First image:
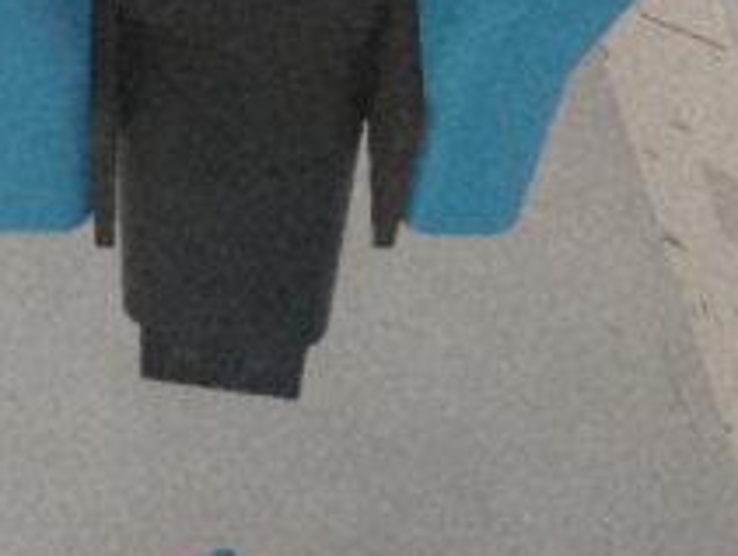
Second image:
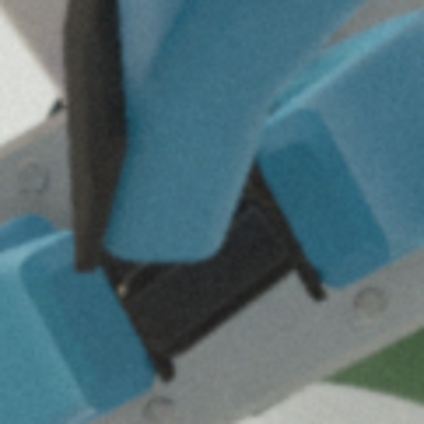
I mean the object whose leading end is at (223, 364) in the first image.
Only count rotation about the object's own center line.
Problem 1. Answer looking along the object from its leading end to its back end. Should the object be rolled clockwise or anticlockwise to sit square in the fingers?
clockwise

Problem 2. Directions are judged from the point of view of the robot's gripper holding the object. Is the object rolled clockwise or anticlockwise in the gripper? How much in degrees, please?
clockwise, 9 degrees

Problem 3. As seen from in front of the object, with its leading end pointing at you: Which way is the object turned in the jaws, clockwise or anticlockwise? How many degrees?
anticlockwise, 9 degrees

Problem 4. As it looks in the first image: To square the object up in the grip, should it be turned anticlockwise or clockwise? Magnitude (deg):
anticlockwise, 9 degrees
